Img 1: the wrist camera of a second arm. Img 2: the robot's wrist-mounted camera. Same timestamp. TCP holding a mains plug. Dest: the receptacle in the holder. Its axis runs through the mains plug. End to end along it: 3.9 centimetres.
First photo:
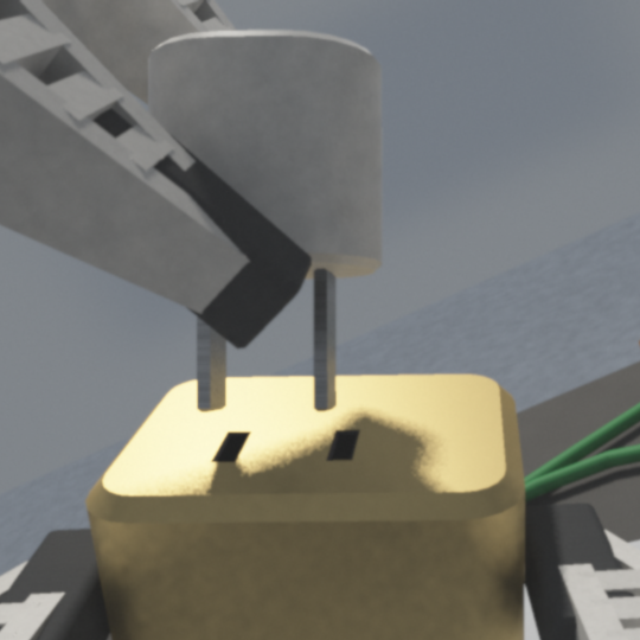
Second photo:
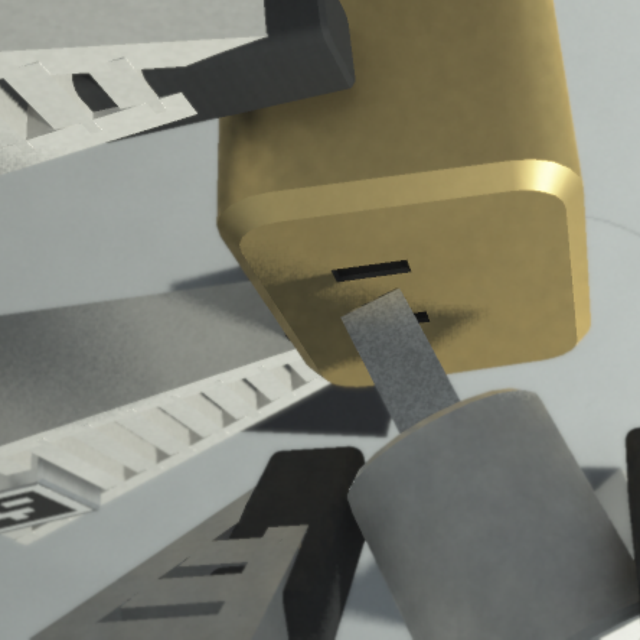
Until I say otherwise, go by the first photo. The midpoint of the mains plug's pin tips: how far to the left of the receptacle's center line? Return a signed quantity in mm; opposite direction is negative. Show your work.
Tip at x=268, y=410, receptacle at x=287, y=445
Gap along the axis ≈ 4.3 mm
Pushed straight in, it lands at x=272, y=445
Its miss has a component of 15.5 px to the left
Scale that way ≈ 9.03 px/mm
Offset = 15.5 / 9.03 = 1.7 mm
Answer: +1.7

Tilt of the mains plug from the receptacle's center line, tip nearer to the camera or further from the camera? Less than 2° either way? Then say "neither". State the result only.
Nearer

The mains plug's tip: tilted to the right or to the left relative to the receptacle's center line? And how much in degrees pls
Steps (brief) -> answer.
Tip at x=268, y=410
30 mm back along its center line: x=267, y=141
If it were straight, that would be at x=239, y=135
The difference has a component of 28.3 px to the right
At about 9.64 px/mm, that's 28.3 / 9.64 = 2.9 mm
Its back end leans asin(2.9 / 30) = 6° that way, so its tip points to the left
Answer: Left, 6°
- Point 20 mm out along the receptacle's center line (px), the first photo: x=270, y=274
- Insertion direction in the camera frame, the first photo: [0.03, 0.94, 0.35]
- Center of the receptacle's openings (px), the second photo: x=383, y=297
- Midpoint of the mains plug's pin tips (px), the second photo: x=382, y=327
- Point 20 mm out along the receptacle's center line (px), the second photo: x=394, y=479
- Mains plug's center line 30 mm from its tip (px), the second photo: x=517, y=585
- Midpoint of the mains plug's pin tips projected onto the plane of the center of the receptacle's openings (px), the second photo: x=379, y=290
